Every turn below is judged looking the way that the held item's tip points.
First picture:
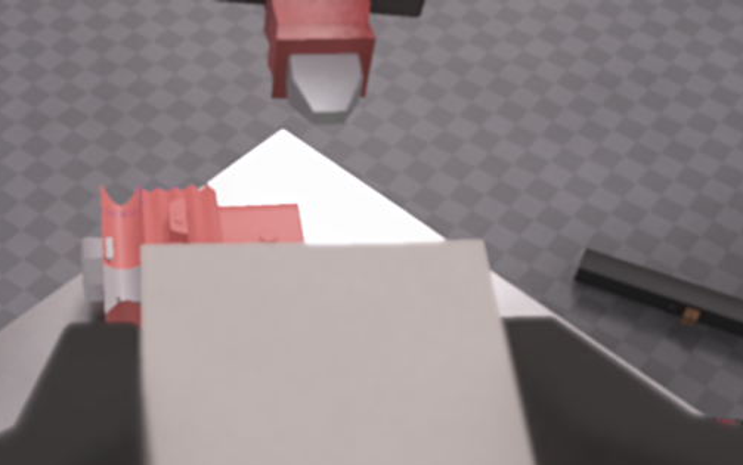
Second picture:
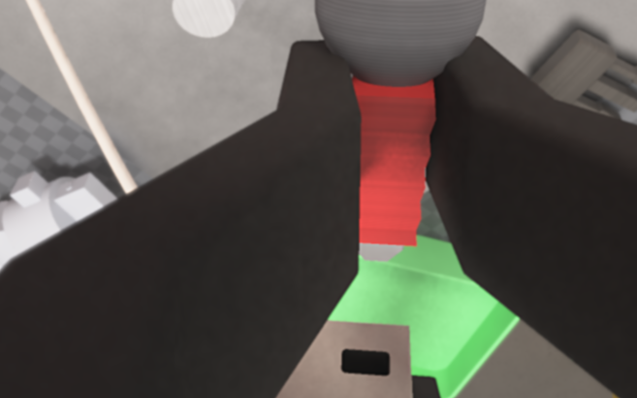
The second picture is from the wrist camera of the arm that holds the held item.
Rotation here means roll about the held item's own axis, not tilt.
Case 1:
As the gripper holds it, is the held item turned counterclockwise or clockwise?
clockwise
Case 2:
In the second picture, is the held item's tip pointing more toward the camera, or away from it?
away
